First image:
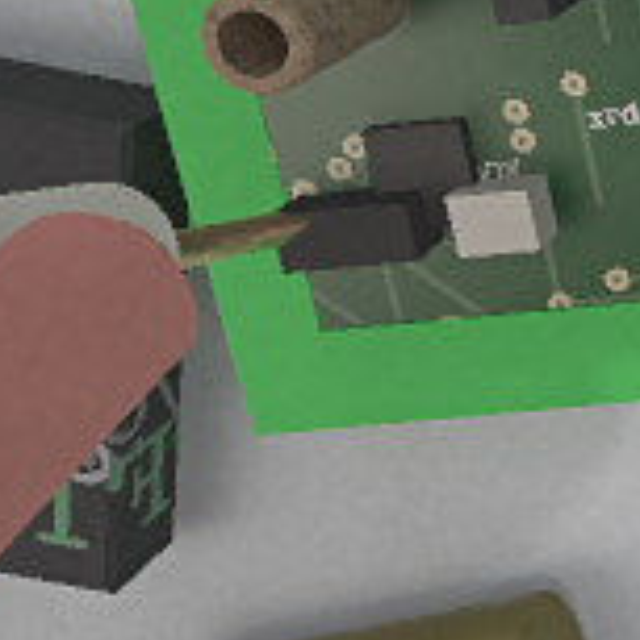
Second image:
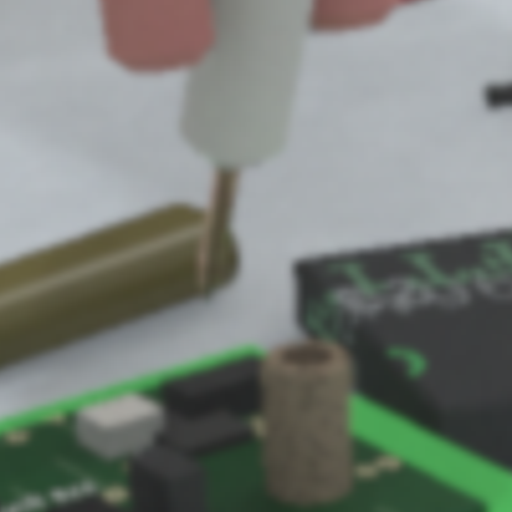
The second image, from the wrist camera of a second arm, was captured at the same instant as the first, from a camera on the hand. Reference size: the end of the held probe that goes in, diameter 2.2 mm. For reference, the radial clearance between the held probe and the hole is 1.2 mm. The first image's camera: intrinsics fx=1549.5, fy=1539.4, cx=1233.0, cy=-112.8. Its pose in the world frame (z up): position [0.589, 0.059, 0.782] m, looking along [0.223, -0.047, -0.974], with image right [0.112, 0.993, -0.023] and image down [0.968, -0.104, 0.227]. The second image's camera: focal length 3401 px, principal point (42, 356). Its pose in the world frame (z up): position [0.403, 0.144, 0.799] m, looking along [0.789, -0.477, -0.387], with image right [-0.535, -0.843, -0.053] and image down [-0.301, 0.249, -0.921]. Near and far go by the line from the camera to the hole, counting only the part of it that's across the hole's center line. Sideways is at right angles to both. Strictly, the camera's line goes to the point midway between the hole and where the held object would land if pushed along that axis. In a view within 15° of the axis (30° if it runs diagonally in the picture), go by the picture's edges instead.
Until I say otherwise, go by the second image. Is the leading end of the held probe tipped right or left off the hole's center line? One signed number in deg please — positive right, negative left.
-9.3
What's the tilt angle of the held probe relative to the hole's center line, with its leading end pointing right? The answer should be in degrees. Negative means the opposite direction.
-9.3
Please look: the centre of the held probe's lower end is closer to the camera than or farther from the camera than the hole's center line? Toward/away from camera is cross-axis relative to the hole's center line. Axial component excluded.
farther
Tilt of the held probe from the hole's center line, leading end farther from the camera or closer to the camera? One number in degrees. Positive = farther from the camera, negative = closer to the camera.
15.1
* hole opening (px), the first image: (252, 44)
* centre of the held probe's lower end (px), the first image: (308, 222)
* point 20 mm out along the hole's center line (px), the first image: (2, 170)
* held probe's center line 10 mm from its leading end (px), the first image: (198, 245)
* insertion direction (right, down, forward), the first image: [0.02, -0.23, 0.97]
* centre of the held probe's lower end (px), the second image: (205, 301)
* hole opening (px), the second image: (305, 355)
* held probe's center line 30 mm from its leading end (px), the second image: (254, 6)
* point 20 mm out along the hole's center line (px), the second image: (300, 129)
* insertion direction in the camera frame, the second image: [0.05, 0.92, 0.39]
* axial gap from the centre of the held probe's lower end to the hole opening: 1.7 mm
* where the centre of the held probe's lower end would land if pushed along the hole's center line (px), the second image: (206, 319)
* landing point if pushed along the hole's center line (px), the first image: (324, 210)
